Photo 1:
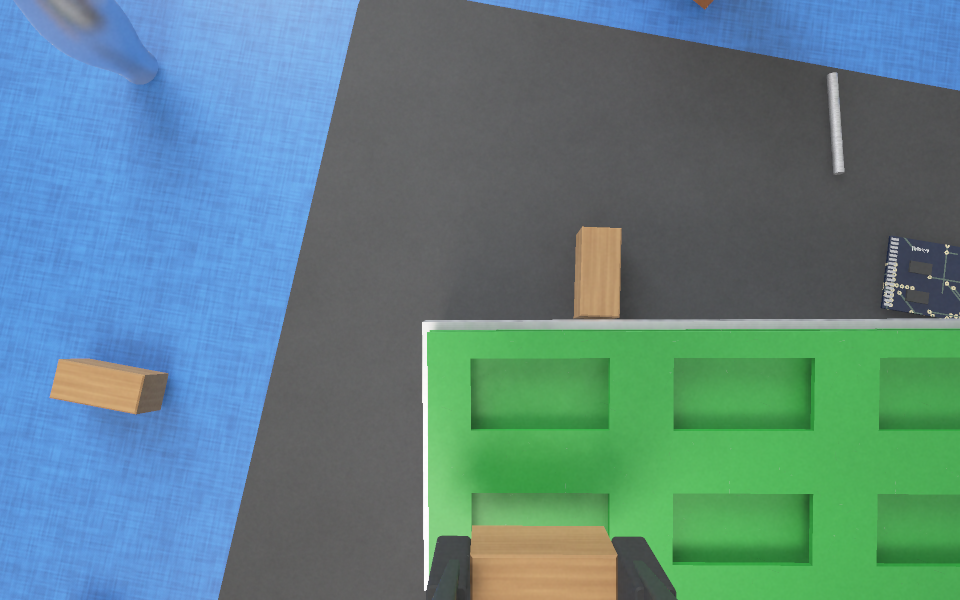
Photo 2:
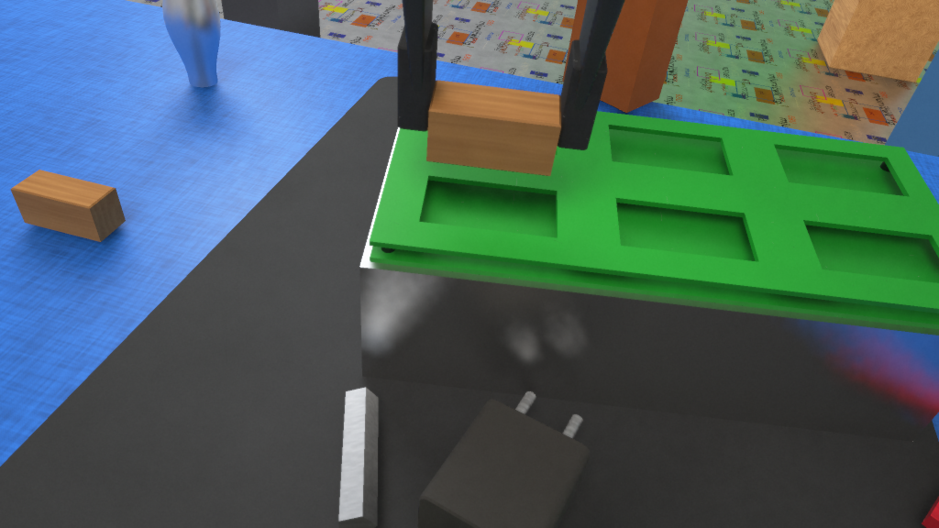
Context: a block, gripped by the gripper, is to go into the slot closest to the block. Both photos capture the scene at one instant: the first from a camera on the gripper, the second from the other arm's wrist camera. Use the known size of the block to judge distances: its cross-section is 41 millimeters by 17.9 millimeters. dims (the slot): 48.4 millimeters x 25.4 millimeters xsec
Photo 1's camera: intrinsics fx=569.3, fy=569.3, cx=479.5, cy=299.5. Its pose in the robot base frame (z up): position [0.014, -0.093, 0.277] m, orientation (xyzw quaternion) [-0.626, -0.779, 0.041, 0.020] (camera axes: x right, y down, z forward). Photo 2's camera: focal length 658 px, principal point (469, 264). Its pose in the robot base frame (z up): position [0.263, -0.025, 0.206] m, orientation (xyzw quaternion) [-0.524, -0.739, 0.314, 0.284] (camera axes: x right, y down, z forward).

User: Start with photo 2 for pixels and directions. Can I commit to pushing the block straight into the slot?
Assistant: Not yet. Move the block 3 mm to the right. Then slide it straight in.
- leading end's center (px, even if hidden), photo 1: (537, 553)
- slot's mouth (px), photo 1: (540, 528)
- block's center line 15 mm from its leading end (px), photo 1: (542, 577)
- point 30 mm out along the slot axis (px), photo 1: (548, 572)
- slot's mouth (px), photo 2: (490, 205)
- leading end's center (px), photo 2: (489, 153)
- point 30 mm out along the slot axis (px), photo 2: (500, 137)
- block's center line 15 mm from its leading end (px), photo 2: (495, 115)
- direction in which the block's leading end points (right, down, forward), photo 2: [-0.08, 0.68, 0.72]
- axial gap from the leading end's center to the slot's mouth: 22 mm
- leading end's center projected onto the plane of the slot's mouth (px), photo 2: (483, 201)
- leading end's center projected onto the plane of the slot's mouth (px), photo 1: (532, 523)
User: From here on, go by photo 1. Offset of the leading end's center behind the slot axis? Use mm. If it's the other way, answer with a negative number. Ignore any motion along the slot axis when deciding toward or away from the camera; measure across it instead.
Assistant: -2
